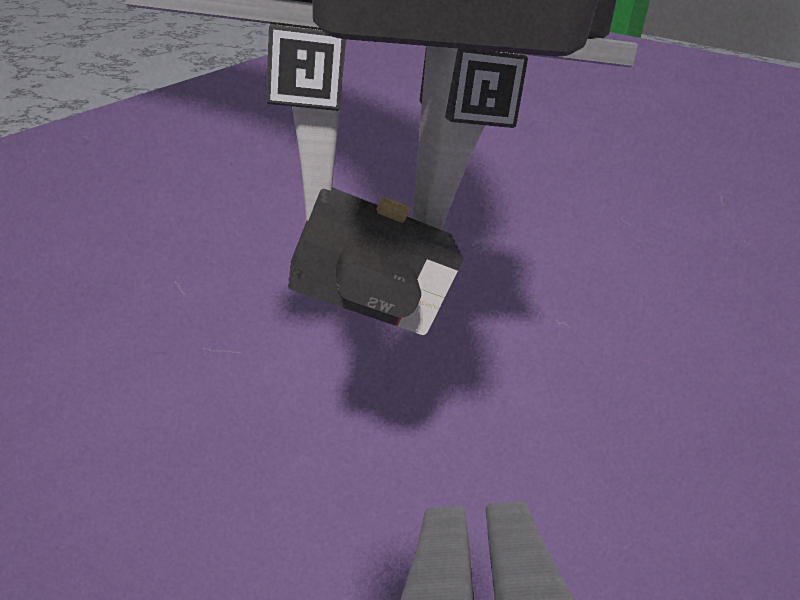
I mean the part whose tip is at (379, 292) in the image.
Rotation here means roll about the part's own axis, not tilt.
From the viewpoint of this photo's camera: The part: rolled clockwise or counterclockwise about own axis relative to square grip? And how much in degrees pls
clockwise, 17 deg
